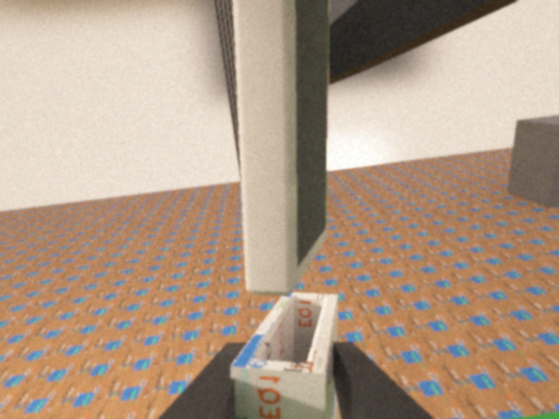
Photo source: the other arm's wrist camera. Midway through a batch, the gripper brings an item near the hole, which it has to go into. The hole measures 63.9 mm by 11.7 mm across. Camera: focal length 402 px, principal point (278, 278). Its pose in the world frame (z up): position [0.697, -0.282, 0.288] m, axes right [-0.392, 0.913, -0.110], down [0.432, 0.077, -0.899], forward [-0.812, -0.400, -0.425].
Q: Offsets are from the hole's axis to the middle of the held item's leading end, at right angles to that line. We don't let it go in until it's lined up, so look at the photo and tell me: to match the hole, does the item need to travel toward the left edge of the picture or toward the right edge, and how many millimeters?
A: Toward the right edge, 1 mm
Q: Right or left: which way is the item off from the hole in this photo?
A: It's off to the left.
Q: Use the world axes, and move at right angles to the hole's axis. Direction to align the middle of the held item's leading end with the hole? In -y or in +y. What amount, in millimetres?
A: -y, 2 mm
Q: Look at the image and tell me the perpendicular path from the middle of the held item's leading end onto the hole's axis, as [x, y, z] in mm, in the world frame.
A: [-6.9, -1.7, -1.9]
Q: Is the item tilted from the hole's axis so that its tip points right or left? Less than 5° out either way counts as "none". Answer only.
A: none
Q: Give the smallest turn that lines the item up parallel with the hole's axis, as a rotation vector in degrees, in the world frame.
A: [1, -5, 0]
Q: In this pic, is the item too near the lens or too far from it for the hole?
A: Too near
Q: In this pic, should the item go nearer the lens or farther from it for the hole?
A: Farther
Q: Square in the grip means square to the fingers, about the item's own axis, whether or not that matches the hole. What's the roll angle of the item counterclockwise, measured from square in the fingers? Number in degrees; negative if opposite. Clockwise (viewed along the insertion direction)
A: 0
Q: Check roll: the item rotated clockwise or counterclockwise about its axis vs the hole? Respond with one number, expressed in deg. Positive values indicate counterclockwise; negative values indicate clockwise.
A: -3
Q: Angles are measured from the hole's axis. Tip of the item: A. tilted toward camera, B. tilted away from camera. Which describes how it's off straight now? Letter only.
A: B
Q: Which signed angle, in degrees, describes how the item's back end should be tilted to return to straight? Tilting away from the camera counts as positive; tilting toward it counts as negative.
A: +5°
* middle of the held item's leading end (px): (296, 261)
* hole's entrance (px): (298, 319)
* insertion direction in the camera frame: [0.00, 0.98, 0.19]
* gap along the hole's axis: 19 mm
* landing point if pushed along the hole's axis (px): (295, 327)
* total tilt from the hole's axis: 6°
